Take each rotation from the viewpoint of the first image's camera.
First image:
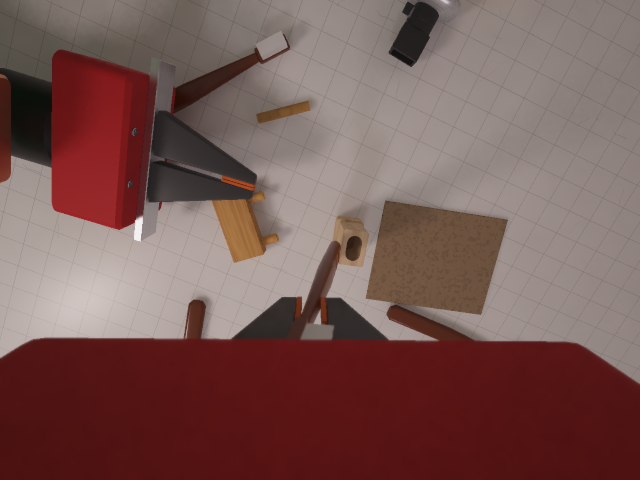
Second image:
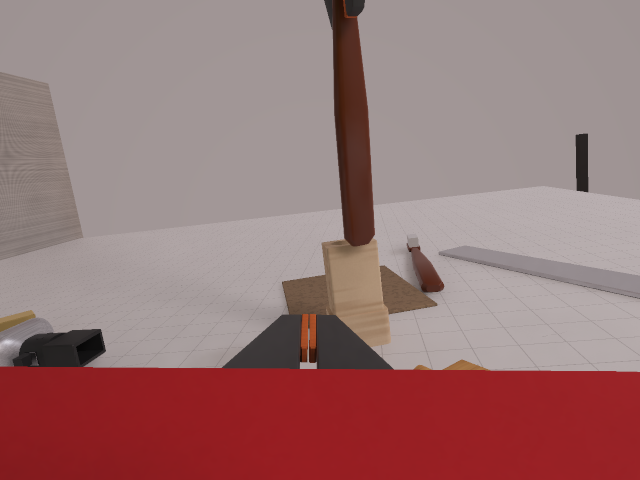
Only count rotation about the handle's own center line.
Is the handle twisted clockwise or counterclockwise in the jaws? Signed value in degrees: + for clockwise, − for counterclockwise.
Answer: 0
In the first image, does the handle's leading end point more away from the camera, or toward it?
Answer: away
